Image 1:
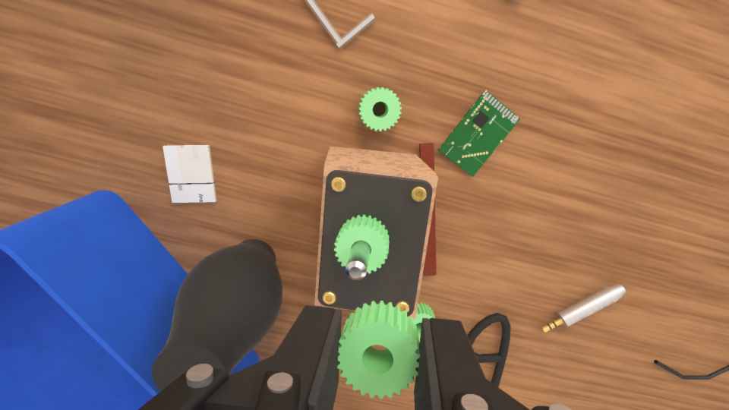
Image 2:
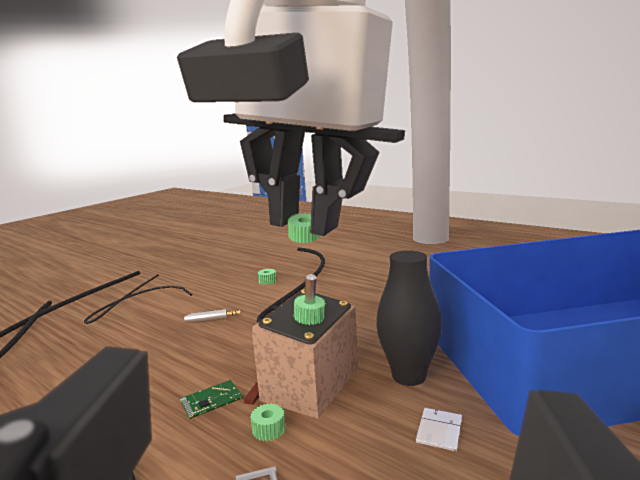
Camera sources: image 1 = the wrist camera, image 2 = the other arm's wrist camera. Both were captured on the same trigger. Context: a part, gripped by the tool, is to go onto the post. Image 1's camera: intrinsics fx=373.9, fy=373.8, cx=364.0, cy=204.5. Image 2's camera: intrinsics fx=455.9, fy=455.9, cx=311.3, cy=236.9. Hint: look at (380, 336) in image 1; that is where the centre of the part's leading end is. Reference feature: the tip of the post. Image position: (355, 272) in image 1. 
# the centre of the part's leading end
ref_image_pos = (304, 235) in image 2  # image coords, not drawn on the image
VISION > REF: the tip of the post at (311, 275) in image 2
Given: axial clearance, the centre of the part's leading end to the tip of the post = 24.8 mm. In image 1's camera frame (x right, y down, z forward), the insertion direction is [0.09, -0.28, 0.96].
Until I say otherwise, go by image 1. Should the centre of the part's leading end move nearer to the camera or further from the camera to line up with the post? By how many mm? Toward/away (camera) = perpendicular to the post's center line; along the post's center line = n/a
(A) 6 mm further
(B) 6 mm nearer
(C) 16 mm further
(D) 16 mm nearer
B
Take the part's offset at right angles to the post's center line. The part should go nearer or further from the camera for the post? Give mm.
Nearer, 6 mm.
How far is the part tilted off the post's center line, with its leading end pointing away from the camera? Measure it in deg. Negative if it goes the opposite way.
8
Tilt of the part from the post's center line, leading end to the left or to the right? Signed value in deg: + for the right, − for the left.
2
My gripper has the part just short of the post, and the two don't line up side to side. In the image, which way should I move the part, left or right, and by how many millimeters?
Left, 11 mm
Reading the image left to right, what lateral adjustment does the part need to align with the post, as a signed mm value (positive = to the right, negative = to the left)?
-11 mm
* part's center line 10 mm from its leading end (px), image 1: (378, 355)
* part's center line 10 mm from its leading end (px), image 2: (304, 222)
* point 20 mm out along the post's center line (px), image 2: (312, 248)
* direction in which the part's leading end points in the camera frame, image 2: [-0.01, 0.88, 0.47]
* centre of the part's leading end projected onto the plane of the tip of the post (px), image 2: (302, 268)
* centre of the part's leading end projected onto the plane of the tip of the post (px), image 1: (383, 293)
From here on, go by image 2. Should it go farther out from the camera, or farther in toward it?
Farther in toward the camera, 11 mm.
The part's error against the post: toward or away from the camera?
Away
